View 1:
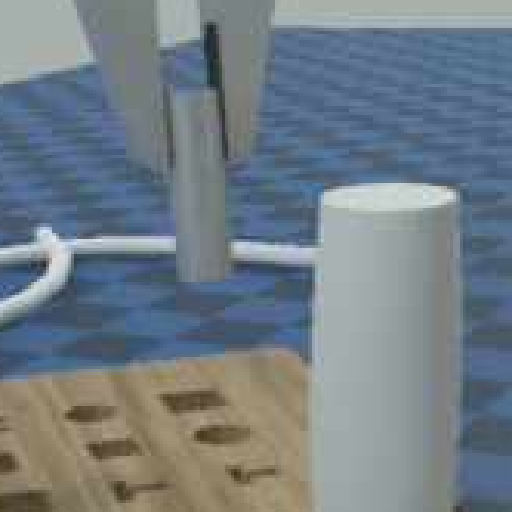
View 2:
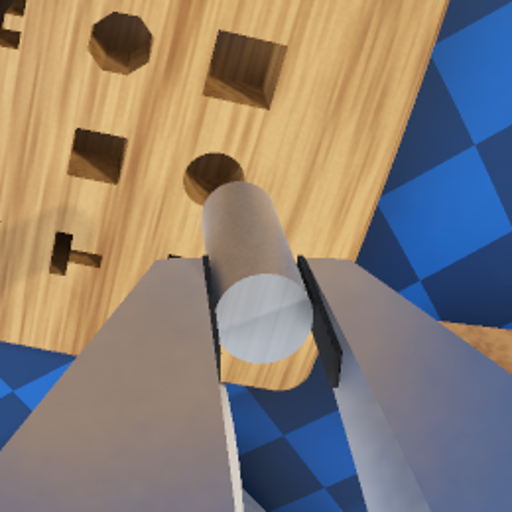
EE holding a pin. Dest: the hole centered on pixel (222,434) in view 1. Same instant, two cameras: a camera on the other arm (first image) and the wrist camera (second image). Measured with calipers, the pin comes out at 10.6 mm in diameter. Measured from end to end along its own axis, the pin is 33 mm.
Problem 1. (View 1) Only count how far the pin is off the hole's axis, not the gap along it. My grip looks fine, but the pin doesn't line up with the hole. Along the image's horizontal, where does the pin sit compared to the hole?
To the left of it.
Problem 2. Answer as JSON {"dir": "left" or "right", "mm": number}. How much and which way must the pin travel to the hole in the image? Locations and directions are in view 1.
{"dir": "right", "mm": 2.0}
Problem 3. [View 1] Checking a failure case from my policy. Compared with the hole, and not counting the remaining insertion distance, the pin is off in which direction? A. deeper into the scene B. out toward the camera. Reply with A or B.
A
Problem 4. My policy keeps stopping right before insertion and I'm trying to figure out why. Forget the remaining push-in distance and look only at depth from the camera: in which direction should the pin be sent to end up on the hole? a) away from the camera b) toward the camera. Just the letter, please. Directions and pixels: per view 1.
b
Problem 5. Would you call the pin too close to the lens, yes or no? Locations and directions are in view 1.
No
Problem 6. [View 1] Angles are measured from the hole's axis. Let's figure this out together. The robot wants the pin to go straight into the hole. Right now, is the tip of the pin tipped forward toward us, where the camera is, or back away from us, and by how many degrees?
Forward toward us, 8 degrees.
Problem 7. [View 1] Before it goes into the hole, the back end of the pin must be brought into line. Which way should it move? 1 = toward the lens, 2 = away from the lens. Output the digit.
1
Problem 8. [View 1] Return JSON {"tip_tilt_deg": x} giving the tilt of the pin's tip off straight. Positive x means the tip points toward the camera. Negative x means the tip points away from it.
{"tip_tilt_deg": 8}
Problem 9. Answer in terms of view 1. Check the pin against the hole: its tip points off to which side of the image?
Right
